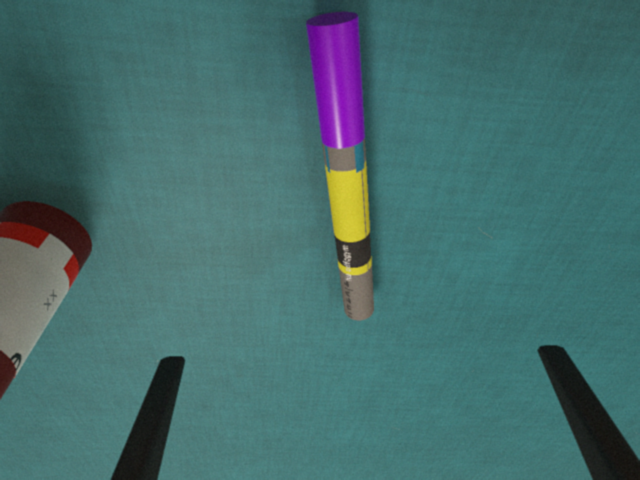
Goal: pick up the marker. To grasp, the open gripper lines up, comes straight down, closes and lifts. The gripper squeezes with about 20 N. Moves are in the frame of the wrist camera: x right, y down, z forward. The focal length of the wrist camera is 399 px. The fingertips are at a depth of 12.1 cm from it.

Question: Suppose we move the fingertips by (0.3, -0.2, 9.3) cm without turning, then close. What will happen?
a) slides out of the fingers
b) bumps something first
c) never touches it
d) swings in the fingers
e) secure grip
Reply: e

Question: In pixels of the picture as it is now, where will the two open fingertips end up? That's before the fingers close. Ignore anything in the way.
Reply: (248, 302) and (447, 296)
